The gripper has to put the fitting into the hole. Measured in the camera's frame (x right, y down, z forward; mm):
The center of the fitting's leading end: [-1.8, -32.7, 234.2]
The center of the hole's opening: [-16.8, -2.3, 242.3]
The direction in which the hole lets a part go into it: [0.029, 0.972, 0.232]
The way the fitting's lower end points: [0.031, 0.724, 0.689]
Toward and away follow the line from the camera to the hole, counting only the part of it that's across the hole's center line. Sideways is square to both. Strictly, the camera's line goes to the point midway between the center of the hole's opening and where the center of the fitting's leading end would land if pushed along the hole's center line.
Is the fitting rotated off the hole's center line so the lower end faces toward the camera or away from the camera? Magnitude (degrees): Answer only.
Away, 30.1 deg
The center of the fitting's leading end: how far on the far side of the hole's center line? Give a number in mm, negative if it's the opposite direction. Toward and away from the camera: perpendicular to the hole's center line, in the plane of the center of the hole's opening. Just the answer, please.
-1.6
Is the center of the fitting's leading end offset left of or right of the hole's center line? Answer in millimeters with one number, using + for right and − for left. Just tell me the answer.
15.8
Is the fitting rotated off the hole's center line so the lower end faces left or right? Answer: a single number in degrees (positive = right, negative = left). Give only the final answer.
1.6
